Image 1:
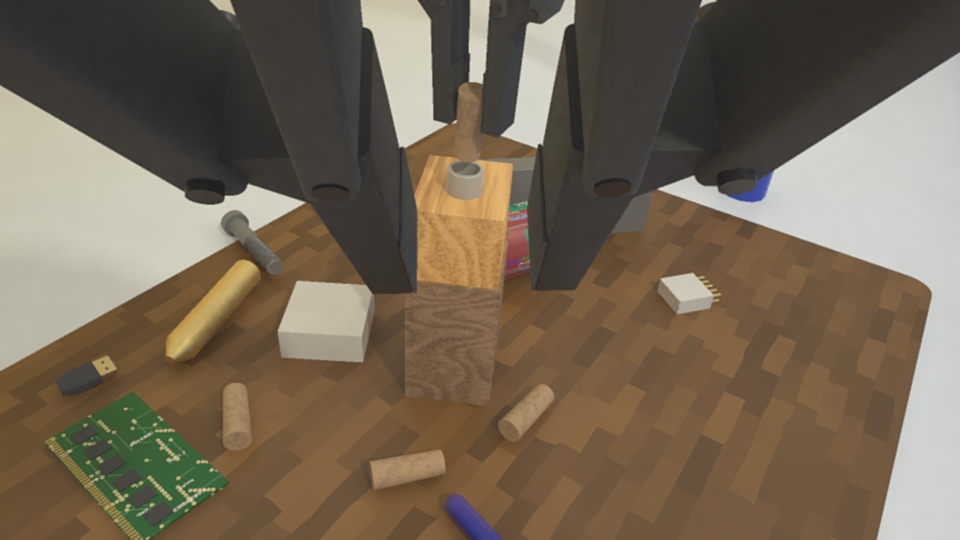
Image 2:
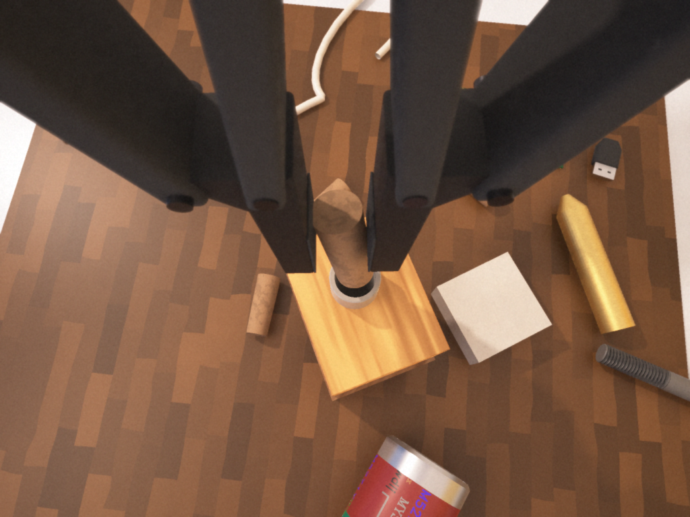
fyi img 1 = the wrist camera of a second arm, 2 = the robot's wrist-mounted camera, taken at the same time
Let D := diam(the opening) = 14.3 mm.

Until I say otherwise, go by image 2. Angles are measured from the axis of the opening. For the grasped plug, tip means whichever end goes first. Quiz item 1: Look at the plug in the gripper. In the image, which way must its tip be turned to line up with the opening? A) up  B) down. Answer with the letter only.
A
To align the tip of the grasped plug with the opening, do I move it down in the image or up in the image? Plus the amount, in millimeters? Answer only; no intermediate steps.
Down, 0.1 mm
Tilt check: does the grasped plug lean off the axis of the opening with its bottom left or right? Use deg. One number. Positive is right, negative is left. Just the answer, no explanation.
9
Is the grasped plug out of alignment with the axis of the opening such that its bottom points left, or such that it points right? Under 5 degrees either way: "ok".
Right
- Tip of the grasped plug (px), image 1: [467, 153]
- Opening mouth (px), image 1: [465, 168]
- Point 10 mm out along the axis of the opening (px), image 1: [466, 149]
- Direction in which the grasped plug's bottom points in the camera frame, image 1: [-0.11, 0.63, 0.77]
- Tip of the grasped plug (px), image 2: [354, 271]
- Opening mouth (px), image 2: [355, 277]
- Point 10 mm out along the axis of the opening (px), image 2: [355, 269]
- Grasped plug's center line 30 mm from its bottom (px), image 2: [339, 223]
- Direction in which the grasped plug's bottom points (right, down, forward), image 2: [0.15, 0.46, 0.87]
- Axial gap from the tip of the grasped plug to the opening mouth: 8.1 mm
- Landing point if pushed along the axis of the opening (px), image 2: [354, 276]
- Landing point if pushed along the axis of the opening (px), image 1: [466, 168]
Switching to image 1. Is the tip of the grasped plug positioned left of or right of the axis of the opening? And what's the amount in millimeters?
Right, 0.2 mm
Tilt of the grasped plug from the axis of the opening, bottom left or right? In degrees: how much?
Left, 3 degrees
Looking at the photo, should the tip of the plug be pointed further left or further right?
It should be pointed further right.
